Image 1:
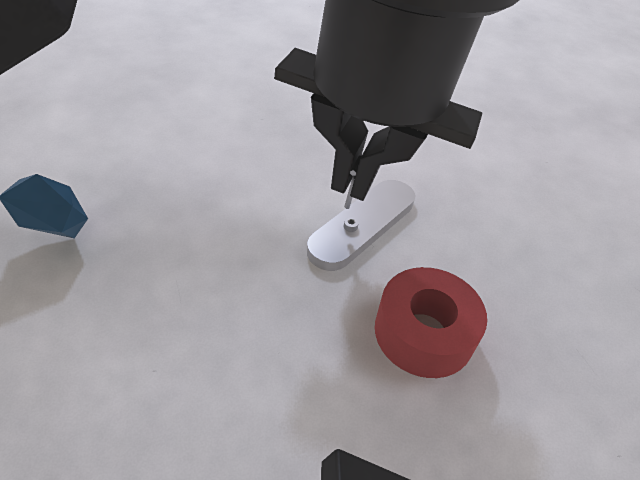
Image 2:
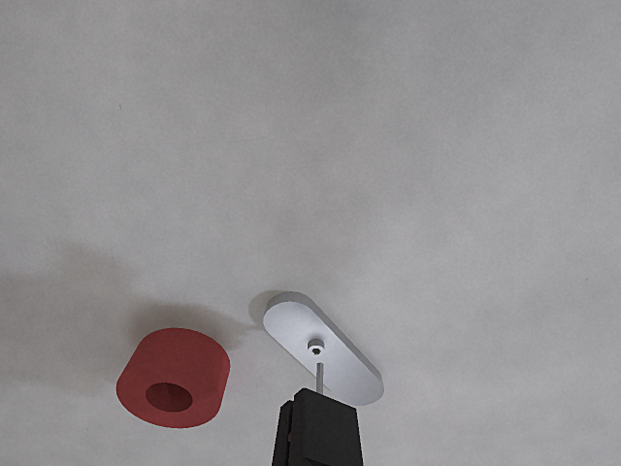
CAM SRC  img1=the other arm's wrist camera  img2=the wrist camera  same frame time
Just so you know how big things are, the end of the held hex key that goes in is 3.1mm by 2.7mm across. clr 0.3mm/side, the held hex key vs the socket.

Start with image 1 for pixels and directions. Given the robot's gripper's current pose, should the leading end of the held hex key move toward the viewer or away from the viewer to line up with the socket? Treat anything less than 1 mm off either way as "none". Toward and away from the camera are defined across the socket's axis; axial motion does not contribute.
none
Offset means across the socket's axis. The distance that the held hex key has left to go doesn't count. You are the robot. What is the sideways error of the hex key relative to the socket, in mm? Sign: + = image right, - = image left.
-4 mm
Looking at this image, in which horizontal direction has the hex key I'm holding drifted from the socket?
To the left.
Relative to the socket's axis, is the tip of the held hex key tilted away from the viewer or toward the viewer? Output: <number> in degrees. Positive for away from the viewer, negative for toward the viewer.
0
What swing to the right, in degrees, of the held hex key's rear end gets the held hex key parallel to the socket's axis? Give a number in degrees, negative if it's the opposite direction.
-5
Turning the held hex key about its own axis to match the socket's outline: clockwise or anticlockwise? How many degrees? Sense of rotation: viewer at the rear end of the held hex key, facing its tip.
Hard to tell from this view: probably between 47 degrees clockwise and 7 degrees clockwise. I'd look again from closer, or from another side.
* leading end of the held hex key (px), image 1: (346, 207)
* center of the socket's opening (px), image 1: (351, 221)
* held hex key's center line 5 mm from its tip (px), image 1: (348, 200)
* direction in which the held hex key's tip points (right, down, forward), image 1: [-0.16, 0.66, 0.74]
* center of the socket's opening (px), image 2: (316, 351)
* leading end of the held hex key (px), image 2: (320, 364)
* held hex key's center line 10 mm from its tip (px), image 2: (319, 386)
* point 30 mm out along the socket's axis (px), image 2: (316, 417)
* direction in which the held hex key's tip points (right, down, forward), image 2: [0.04, -0.55, 0.83]
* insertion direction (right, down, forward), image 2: [0.01, -0.48, 0.88]
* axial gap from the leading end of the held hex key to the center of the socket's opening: 9 mm
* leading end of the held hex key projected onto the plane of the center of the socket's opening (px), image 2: (319, 346)
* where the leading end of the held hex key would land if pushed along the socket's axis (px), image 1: (344, 220)
